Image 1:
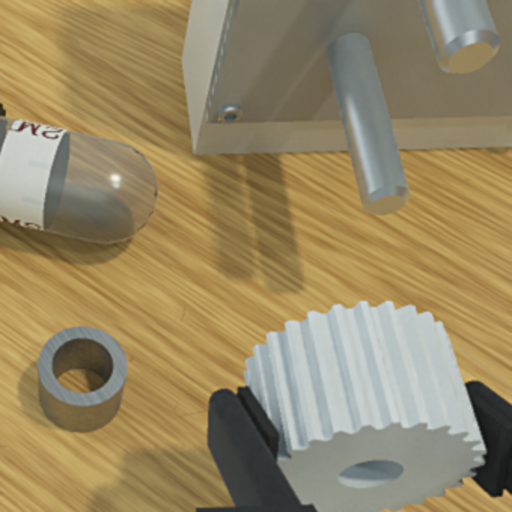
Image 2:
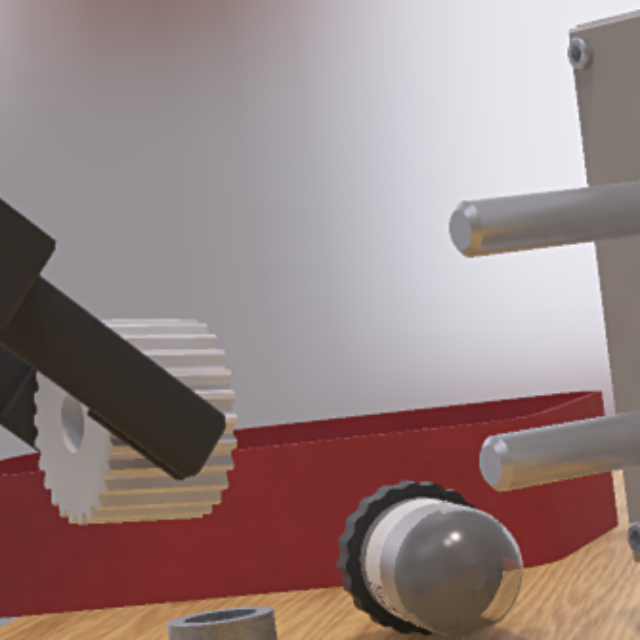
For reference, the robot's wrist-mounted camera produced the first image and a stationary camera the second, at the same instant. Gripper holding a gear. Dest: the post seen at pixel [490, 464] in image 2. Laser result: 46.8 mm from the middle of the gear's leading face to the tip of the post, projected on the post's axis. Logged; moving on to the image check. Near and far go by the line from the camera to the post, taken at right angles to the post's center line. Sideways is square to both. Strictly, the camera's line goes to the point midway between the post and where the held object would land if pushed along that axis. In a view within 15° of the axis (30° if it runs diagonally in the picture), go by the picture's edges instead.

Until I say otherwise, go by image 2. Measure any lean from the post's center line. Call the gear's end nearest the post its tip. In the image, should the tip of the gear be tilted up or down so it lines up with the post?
up

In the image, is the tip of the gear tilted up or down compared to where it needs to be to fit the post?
down

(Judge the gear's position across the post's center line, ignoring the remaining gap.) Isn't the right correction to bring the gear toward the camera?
Yes

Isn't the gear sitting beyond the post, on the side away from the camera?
Yes

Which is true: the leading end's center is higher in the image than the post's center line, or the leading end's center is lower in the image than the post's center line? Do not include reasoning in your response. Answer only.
higher

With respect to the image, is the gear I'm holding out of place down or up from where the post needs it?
up
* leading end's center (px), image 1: (343, 360)
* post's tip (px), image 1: (387, 205)
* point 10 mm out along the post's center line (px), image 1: (396, 242)
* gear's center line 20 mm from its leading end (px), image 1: (366, 457)
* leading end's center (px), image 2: (193, 418)
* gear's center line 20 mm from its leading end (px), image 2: (89, 421)
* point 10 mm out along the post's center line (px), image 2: (444, 473)
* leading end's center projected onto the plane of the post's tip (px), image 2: (414, 383)
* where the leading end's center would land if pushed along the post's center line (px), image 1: (302, 161)

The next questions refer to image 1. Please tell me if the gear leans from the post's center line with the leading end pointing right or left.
left
